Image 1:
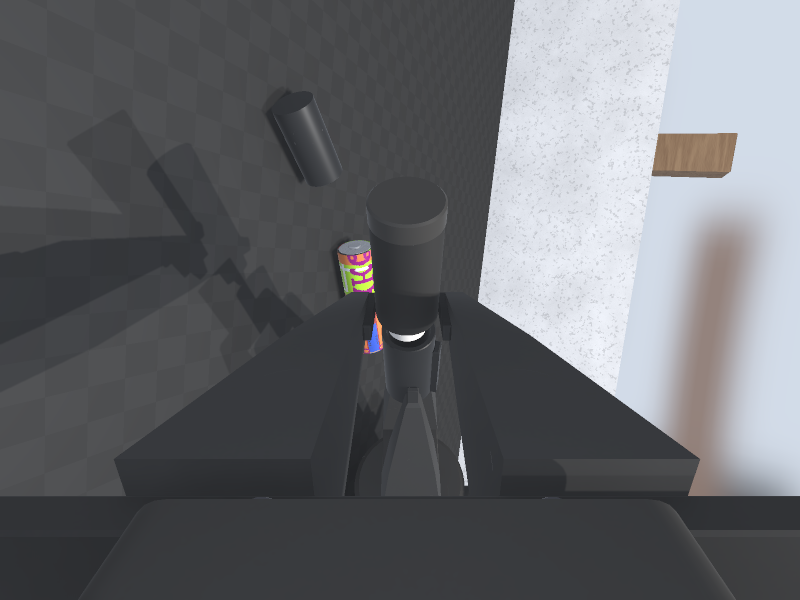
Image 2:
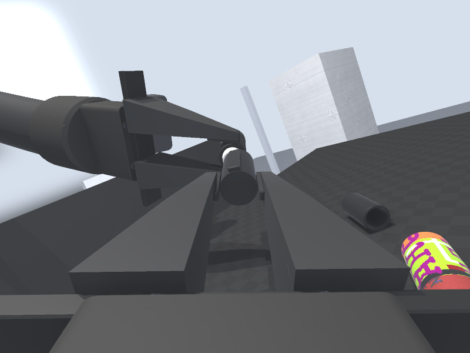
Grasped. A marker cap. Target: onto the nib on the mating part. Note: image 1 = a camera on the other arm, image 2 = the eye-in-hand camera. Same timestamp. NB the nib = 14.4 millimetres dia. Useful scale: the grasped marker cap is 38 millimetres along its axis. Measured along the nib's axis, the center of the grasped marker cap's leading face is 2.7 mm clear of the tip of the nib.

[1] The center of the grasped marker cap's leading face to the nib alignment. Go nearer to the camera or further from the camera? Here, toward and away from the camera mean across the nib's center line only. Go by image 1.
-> Nearer
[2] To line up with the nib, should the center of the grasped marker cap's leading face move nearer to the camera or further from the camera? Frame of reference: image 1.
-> Nearer
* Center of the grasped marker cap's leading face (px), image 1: (408, 329)
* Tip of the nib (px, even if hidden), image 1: (406, 334)
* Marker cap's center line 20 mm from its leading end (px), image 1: (408, 359)
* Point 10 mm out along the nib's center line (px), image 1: (406, 350)
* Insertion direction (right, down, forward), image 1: [0.00, -0.65, -0.76]
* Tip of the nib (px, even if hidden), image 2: (232, 163)
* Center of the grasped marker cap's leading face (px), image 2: (238, 163)
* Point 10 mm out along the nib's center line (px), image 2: (232, 168)
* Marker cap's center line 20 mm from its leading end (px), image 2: (238, 175)
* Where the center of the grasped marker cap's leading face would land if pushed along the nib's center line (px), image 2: (238, 162)
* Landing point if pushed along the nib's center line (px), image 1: (408, 324)
